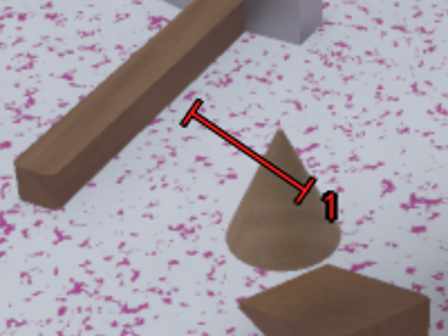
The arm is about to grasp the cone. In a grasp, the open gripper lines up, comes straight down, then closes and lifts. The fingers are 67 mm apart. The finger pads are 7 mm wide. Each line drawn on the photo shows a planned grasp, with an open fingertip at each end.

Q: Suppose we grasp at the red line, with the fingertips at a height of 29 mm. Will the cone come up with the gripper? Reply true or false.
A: true
